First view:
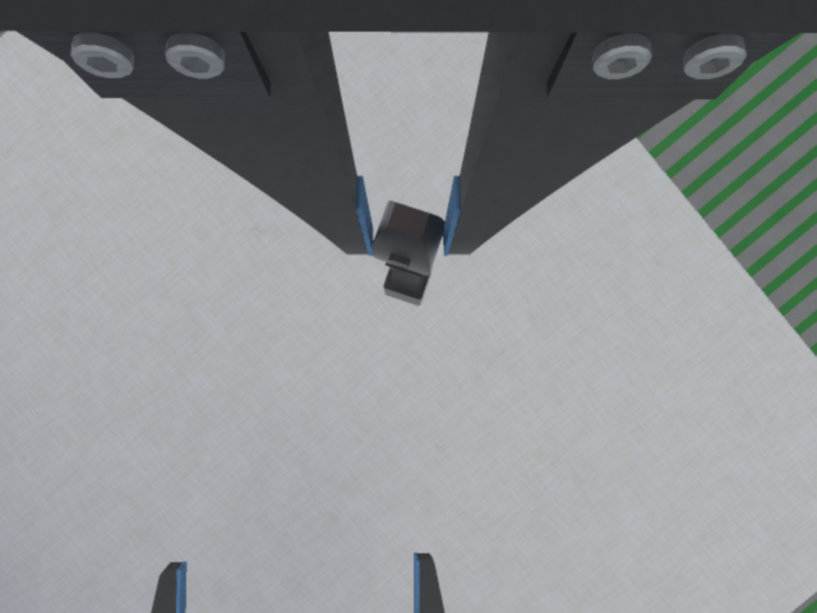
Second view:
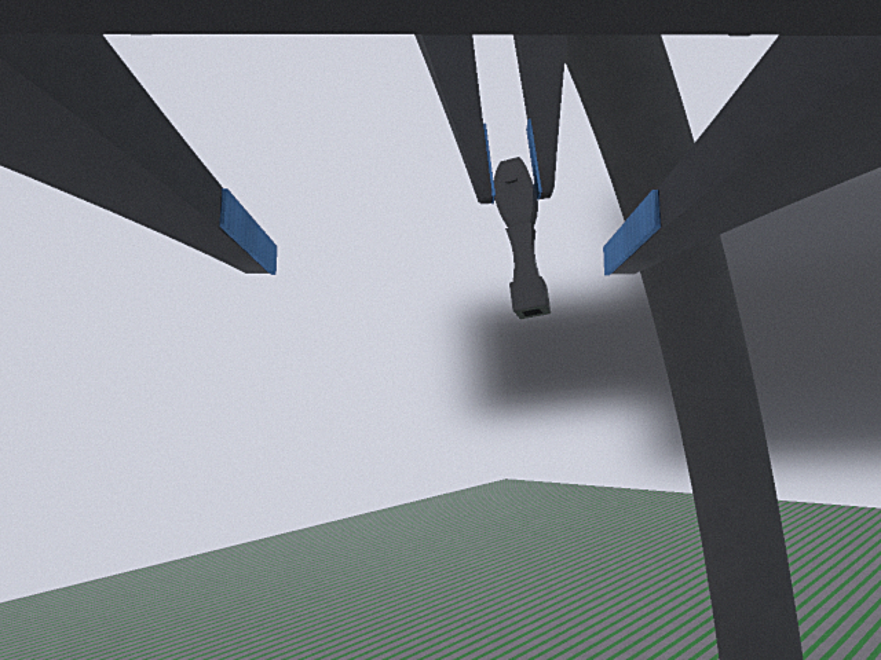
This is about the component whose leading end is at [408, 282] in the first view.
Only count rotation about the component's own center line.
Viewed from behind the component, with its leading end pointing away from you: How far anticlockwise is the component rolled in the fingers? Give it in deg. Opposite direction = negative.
-19

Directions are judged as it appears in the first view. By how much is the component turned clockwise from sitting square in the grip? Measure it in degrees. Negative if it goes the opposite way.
19
